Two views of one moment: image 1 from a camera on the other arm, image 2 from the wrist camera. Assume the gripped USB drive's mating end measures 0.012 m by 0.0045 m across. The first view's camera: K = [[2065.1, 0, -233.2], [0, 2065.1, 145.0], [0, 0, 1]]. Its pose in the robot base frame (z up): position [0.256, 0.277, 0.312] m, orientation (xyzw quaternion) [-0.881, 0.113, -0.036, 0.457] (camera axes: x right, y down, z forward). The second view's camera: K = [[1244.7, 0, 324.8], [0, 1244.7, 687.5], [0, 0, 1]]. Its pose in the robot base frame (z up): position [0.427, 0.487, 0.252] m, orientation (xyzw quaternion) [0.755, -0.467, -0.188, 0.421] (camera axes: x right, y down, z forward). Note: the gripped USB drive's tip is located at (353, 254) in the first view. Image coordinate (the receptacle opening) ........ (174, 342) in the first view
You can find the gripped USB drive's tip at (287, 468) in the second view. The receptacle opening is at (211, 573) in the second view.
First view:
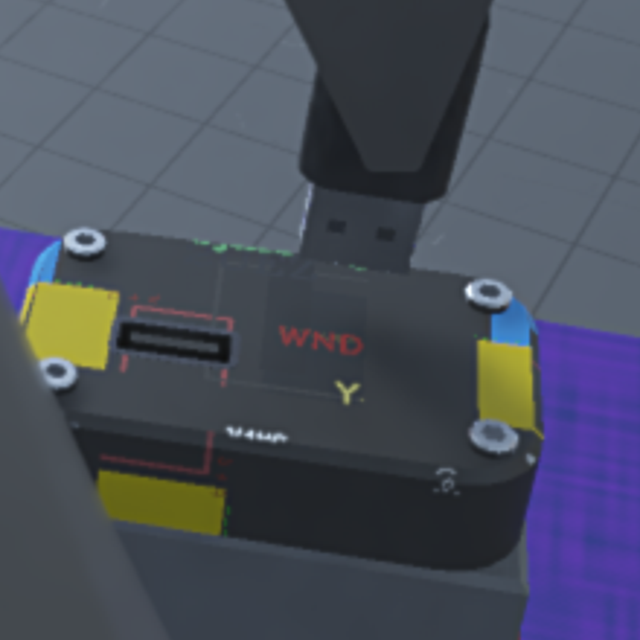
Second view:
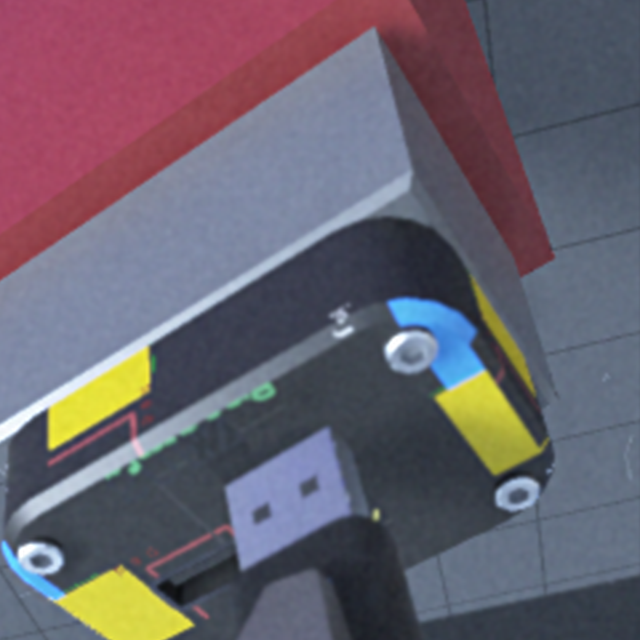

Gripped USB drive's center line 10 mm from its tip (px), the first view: (368, 187)
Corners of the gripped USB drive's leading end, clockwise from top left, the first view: (300, 232), (409, 250), (407, 277), (297, 259)
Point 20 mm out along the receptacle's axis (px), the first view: (188, 197)
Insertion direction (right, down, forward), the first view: [0.04, 0.81, 0.58]
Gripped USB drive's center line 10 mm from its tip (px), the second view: (306, 547)
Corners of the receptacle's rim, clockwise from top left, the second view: (153, 585), (244, 538), (270, 561), (180, 607)
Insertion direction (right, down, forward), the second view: [-0.11, -0.81, 0.58]
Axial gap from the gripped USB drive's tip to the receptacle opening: 0.005 m
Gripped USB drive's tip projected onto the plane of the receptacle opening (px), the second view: (283, 429)
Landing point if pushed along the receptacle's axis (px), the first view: (347, 291)

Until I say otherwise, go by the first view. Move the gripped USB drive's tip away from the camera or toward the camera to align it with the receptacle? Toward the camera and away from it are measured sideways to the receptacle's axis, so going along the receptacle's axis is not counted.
Toward

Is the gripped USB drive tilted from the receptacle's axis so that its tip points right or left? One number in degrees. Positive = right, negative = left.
-2.7

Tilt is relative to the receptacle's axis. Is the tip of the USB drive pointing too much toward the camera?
No

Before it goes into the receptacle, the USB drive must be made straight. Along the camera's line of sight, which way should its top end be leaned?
Away from the camera
